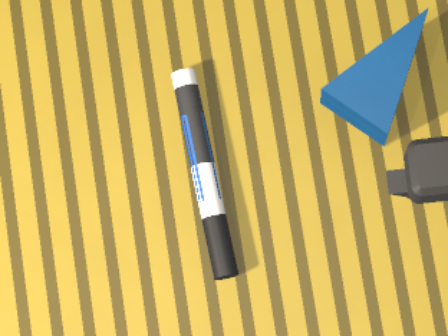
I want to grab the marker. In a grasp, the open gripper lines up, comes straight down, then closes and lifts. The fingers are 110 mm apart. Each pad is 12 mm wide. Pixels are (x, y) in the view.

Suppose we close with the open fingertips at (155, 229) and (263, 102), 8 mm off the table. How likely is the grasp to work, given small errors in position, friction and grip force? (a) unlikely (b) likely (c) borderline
c
